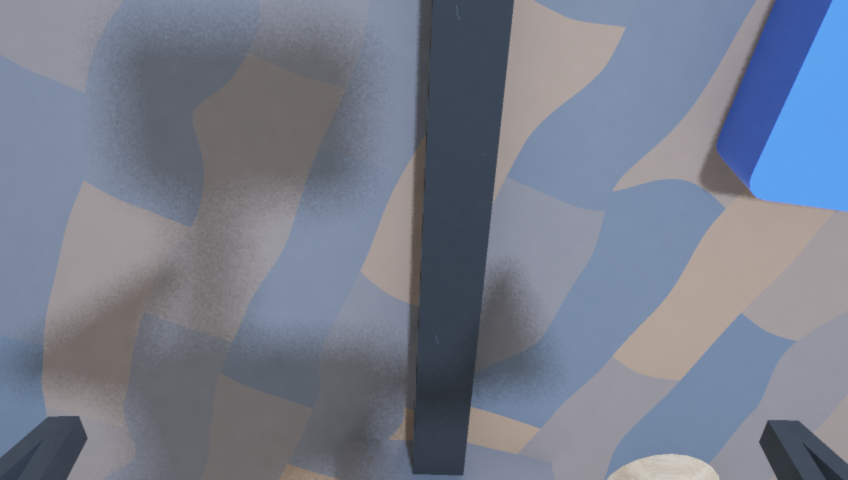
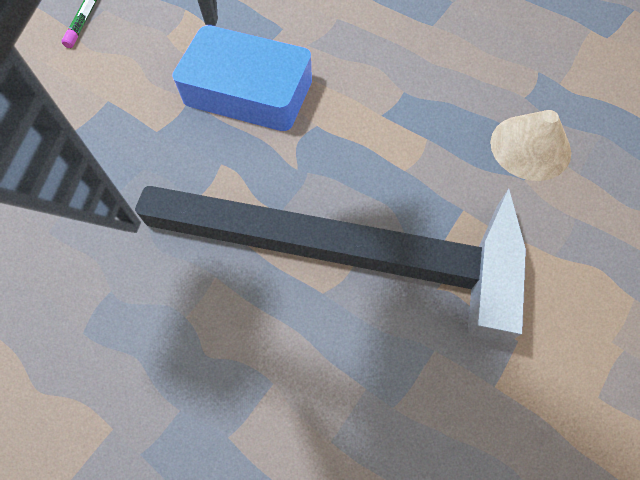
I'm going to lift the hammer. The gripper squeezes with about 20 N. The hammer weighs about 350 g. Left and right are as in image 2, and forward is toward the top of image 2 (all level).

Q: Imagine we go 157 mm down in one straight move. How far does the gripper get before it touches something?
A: About 128 mm
